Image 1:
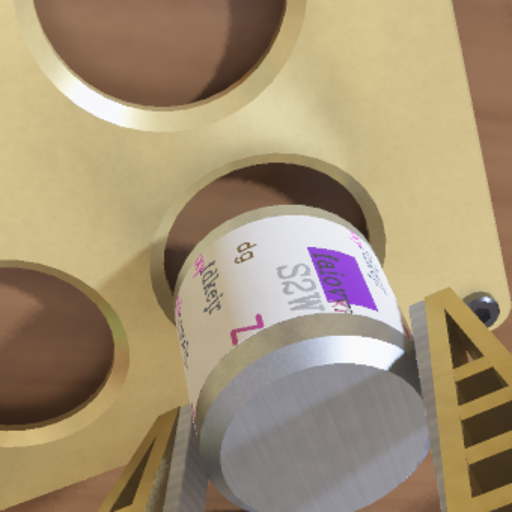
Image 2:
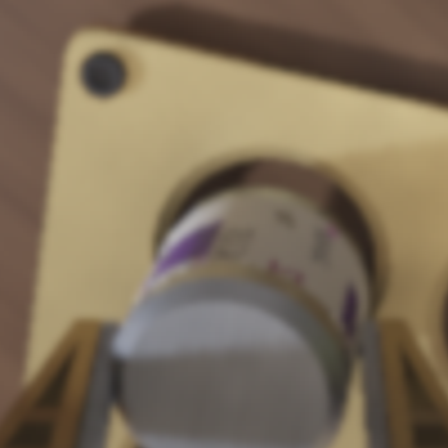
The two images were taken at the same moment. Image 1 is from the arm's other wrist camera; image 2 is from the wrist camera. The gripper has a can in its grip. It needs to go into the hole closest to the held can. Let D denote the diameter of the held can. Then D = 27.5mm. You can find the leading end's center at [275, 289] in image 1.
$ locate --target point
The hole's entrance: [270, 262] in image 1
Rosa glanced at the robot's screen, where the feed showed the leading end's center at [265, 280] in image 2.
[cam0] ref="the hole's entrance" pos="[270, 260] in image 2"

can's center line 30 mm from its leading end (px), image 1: [324, 440]
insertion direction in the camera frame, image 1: [-0.20, -0.65, 0.74]

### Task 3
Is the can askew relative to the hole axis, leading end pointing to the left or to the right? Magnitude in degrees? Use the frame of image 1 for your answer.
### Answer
0°
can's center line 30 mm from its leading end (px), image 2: [226, 391]
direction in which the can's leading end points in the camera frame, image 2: [0.15, -0.44, 0.89]
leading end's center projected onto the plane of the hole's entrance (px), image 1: [267, 263]
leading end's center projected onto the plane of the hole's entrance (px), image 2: [272, 261]
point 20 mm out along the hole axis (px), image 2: [246, 326]
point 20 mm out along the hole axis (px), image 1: [298, 351]

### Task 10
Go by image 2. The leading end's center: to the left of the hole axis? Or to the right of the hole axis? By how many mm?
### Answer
right, 0.3 mm
